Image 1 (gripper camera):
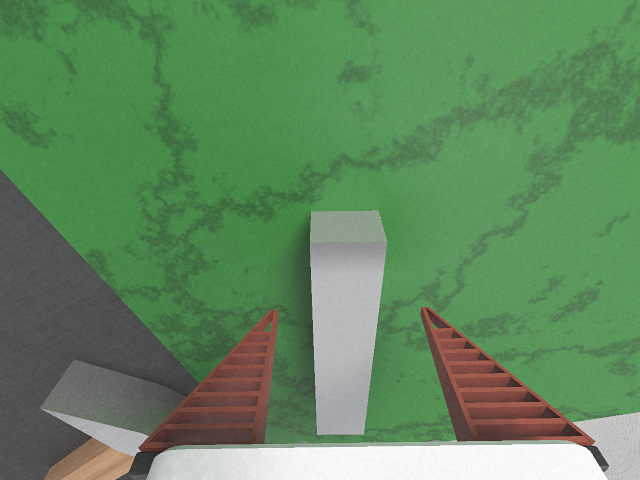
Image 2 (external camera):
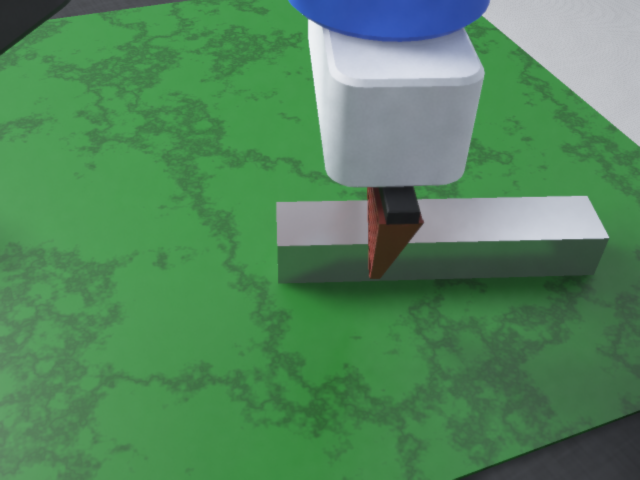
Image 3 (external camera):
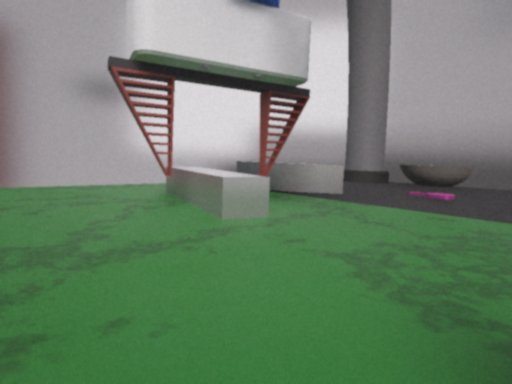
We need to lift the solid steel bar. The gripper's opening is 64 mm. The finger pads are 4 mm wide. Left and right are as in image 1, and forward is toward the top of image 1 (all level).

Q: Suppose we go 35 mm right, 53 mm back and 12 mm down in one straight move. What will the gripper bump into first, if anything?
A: The solid steel bar
